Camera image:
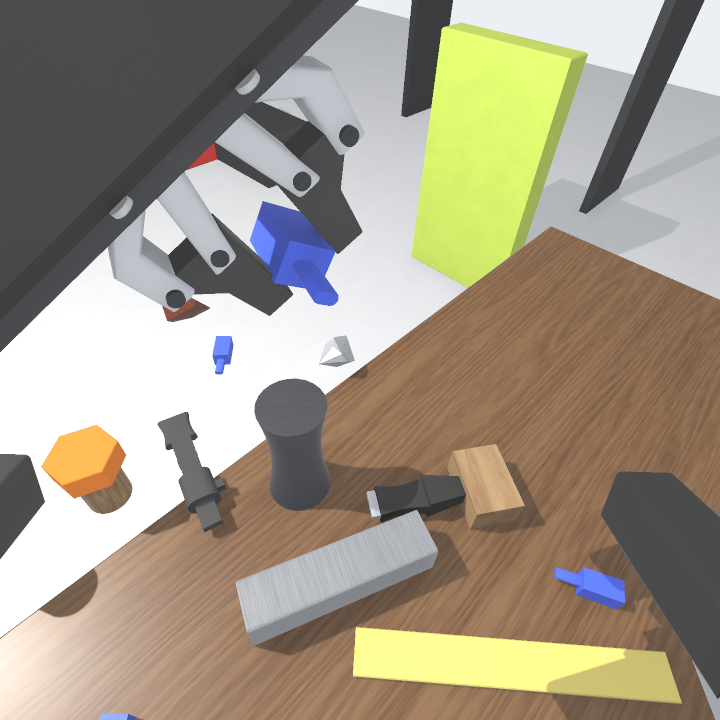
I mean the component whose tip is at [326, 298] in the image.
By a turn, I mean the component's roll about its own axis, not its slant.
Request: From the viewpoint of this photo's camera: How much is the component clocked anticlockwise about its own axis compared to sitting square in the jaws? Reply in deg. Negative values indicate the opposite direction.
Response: 29.9
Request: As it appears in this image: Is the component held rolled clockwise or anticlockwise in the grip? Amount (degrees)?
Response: 29.9° anticlockwise
